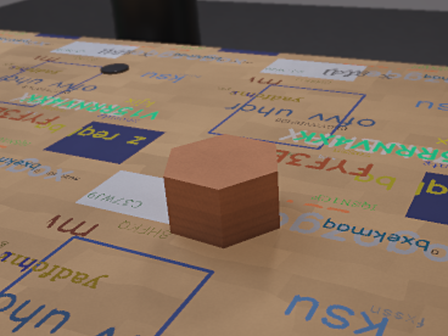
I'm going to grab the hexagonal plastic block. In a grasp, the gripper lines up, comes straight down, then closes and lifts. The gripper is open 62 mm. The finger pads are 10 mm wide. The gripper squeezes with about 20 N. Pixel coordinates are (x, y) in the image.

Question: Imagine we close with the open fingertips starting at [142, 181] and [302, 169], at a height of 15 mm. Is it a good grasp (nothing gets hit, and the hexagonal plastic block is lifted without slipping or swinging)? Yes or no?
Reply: Yes
